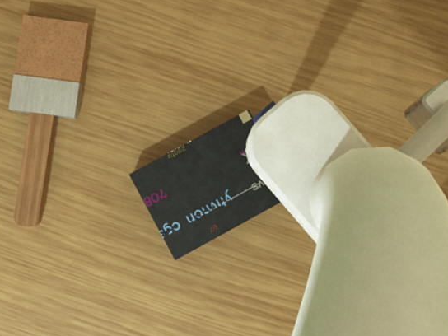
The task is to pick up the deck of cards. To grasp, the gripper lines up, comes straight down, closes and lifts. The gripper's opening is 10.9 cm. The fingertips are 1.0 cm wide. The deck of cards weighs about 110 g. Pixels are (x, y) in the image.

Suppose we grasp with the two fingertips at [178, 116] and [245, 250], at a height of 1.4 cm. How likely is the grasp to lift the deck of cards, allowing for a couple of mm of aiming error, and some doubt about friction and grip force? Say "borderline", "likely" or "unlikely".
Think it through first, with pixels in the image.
Way in: clear.
The fingers overlap it by 0.6 cm from their tips.
Width at the pads: 6.9 cm
Once gripped, the pads press on it head-on.
Weight: about 110 g
Center of mass: [212, 184], 0.1 cm horizontally from the middle of where it's gripped
The pads can hold that.
Answer: likely
